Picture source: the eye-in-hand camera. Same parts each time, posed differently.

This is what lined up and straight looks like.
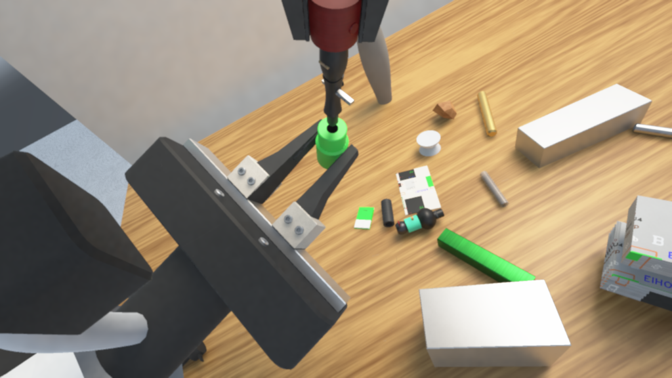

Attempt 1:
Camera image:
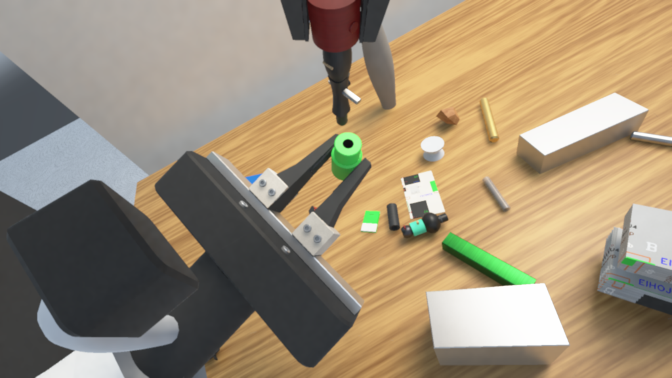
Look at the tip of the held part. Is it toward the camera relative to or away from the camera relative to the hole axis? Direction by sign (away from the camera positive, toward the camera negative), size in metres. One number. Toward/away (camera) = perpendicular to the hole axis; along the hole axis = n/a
0.001
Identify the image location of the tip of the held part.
[342, 122]
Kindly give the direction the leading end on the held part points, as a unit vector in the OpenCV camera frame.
[0.06, 0.39, 0.92]
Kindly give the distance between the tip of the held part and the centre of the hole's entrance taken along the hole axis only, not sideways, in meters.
0.017

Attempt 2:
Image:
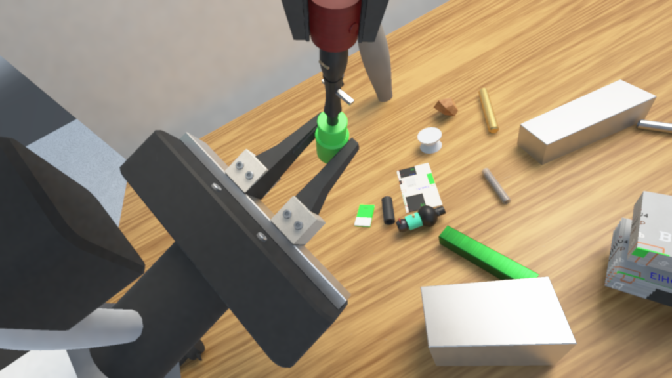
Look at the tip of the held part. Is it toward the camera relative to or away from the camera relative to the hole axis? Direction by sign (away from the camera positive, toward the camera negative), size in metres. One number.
-0.001
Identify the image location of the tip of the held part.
[332, 122]
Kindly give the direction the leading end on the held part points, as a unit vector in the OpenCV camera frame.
[-0.02, 0.39, 0.92]
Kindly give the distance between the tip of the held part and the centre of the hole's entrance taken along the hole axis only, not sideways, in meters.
0.000

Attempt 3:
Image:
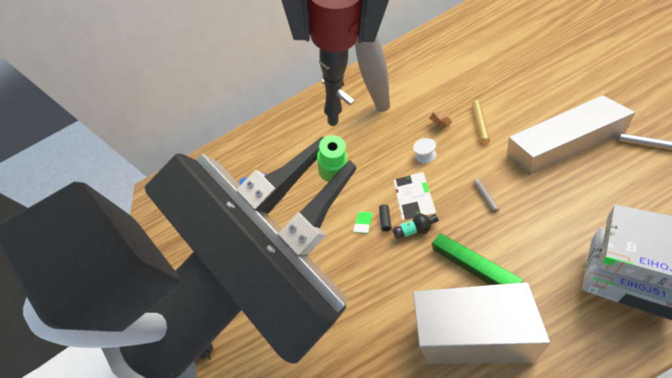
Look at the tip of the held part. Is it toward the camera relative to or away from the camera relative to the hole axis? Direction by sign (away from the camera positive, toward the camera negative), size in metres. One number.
0.000
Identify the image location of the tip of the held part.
[332, 122]
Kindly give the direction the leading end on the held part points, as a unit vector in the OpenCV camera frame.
[-0.02, 0.39, 0.92]
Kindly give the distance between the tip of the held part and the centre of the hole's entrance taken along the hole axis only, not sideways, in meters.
0.022

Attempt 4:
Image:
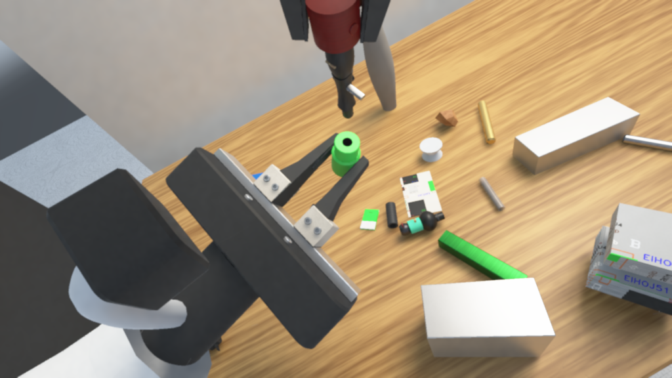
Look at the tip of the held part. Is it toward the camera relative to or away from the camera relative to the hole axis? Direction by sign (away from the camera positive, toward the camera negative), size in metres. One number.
-0.001
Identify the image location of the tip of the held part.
[348, 115]
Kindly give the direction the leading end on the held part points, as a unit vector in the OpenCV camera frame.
[0.11, 0.31, 0.94]
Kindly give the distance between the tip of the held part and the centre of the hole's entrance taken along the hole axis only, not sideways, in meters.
0.027

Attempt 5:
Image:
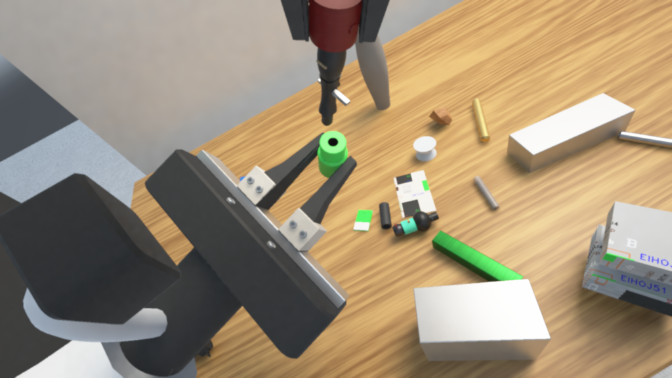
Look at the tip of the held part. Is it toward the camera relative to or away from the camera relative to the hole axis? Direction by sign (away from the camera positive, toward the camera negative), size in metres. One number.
-0.002
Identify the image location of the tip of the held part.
[326, 122]
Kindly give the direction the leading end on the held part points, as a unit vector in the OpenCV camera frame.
[-0.07, 0.39, 0.92]
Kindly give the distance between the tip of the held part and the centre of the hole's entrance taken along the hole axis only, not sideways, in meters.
0.021

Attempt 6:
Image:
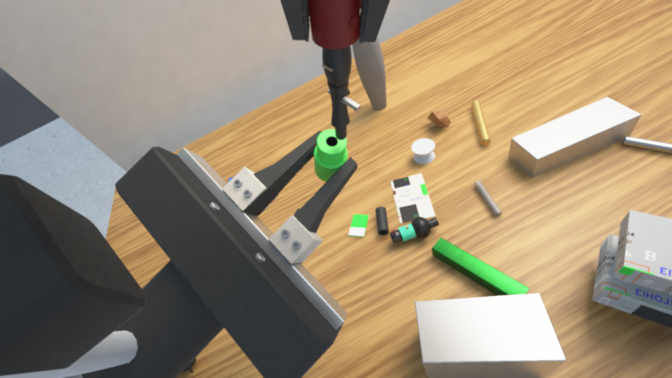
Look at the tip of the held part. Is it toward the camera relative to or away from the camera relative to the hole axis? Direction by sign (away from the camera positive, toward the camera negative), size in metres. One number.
-0.001
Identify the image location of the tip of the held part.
[341, 137]
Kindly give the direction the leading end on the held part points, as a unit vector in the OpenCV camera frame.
[0.05, 0.54, 0.84]
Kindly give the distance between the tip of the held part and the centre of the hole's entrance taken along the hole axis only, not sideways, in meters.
0.006

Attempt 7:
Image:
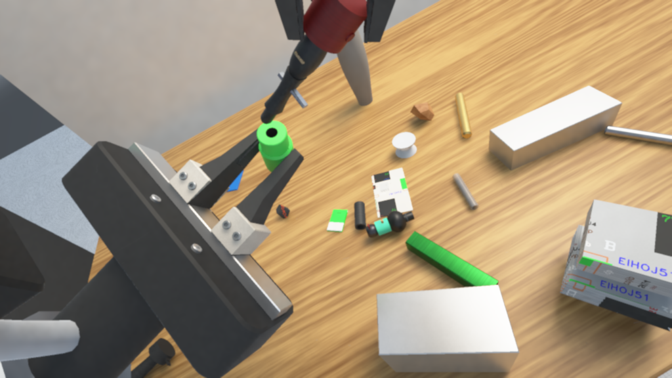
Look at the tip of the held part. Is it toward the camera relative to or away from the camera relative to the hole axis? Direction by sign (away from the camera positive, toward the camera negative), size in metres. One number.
-0.001
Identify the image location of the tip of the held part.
[265, 120]
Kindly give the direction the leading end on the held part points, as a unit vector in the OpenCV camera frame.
[-0.56, 0.41, 0.72]
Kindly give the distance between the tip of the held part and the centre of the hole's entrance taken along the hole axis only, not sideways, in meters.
0.013
